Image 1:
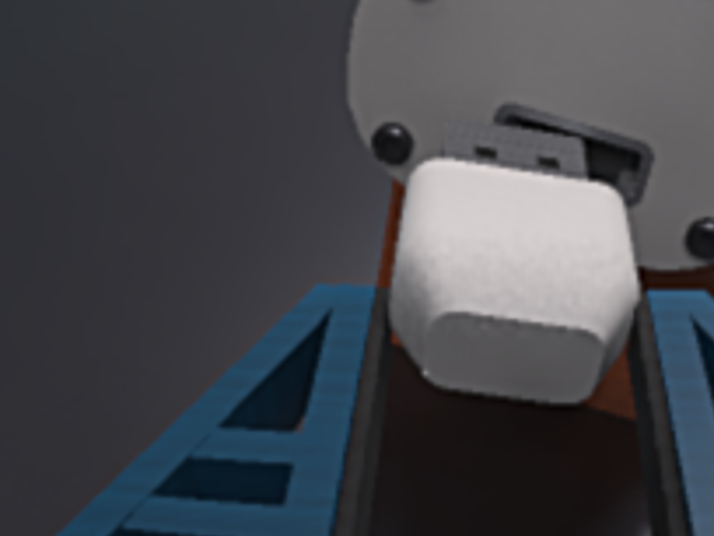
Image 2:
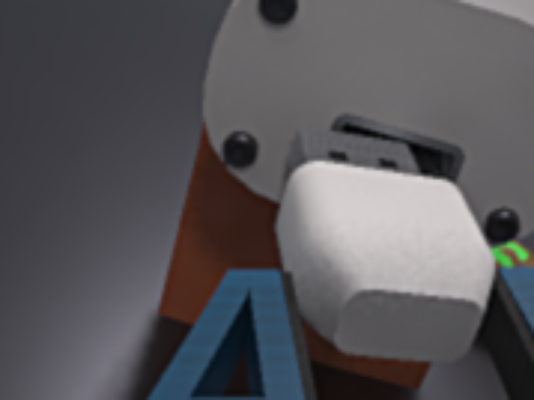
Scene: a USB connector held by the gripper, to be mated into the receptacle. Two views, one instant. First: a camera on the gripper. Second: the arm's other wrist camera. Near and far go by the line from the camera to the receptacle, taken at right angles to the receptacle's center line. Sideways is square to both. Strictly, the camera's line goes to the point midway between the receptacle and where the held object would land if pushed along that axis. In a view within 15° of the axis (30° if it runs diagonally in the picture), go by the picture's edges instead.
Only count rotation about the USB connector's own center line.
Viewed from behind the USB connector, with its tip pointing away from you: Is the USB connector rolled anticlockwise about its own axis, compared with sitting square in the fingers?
No
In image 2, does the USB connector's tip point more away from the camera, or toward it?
Away
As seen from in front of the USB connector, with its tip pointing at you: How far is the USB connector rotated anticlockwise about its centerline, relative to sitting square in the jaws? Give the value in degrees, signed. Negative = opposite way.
9.2
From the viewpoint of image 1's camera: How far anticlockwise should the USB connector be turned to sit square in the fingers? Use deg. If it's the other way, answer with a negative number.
9.2
